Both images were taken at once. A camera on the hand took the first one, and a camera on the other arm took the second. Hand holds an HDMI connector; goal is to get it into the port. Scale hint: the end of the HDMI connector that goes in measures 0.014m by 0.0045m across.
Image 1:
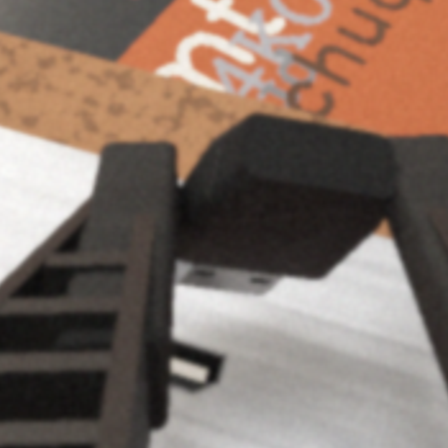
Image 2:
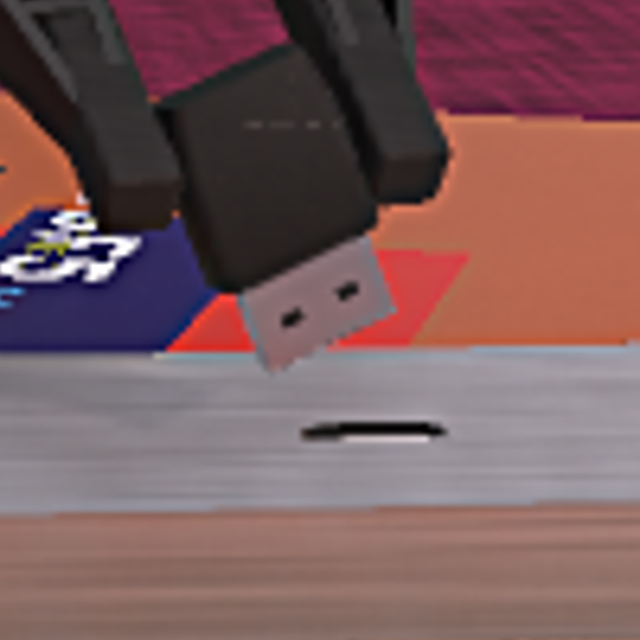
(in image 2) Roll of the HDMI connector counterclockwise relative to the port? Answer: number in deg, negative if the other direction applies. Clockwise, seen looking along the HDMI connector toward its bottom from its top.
19
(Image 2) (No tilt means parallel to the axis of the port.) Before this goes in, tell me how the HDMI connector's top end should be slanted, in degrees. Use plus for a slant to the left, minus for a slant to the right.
-20°
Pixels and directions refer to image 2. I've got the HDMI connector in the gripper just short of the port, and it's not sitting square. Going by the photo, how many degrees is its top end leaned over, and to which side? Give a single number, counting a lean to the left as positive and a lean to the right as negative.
20°
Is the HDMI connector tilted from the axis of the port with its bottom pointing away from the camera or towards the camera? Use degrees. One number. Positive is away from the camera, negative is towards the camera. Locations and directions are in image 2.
1
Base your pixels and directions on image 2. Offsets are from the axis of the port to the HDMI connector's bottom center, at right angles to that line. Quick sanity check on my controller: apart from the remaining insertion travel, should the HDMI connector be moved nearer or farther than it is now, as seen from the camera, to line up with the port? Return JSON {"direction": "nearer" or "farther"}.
{"direction": "farther"}
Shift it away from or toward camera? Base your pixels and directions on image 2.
Away
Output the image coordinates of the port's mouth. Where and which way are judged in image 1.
[158, 357]
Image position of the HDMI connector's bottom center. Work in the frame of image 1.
[219, 270]
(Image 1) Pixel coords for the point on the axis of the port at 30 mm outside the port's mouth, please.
[144, 213]
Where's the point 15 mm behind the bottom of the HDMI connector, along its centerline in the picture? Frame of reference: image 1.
[269, 214]
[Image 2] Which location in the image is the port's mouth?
[374, 430]
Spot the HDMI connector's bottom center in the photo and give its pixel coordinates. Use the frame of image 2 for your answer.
[326, 340]
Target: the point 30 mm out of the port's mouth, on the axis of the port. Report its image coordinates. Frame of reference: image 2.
[378, 138]
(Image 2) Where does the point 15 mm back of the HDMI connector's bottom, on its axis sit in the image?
[273, 200]
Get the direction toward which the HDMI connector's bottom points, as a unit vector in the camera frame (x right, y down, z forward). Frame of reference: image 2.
[0.36, 0.85, 0.38]
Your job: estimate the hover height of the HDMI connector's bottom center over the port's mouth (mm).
11.5
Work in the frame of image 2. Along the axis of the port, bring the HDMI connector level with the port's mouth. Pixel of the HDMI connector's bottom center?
[325, 451]
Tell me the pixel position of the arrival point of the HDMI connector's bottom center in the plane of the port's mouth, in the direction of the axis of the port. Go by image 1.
[219, 320]
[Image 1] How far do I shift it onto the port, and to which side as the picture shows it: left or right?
7.2 mm to the left
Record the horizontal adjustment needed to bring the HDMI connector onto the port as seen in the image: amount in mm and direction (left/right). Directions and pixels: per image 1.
7.2 mm left
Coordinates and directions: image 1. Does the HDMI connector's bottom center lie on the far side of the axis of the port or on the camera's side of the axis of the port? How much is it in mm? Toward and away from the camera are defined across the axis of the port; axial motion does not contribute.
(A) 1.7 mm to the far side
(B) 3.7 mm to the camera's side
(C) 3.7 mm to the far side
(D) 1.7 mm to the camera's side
C
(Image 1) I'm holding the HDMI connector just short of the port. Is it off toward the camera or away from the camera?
It's off away from the camera.
